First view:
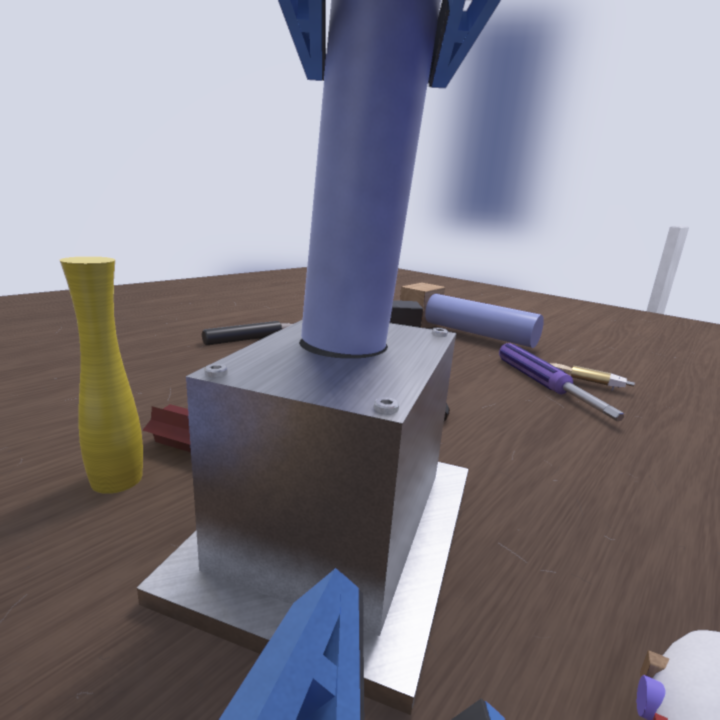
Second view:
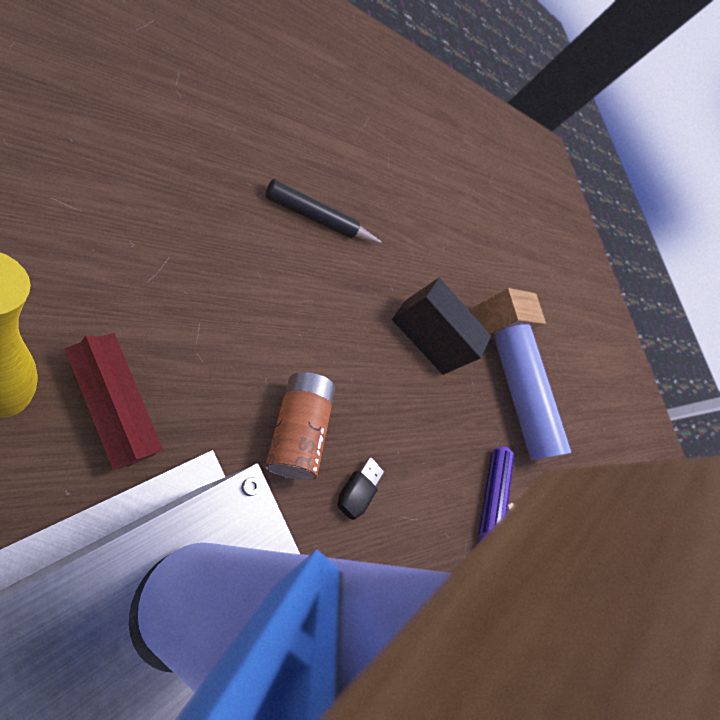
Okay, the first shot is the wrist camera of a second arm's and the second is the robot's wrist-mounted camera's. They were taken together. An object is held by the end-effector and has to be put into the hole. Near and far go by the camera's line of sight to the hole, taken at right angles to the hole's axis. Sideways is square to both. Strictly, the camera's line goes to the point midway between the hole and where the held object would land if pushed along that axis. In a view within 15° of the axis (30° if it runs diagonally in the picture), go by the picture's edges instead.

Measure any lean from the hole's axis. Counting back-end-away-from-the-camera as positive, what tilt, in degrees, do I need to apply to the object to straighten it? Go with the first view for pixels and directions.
2 degrees
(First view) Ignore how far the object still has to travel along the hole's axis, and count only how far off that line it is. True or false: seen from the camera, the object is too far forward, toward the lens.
False
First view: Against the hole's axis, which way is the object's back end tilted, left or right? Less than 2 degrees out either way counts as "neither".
Right
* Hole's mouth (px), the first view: (343, 343)
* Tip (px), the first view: (343, 338)
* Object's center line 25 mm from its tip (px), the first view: (352, 266)
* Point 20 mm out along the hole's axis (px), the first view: (346, 285)
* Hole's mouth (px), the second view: (189, 606)
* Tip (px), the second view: (196, 599)
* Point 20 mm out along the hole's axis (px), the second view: (213, 613)
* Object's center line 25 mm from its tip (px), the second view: (230, 615)
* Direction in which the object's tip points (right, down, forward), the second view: [-0.59, 0.27, 0.76]
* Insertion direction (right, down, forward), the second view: [-0.57, 0.33, 0.75]
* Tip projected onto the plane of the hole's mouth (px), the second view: (194, 599)
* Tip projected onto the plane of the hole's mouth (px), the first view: (343, 342)
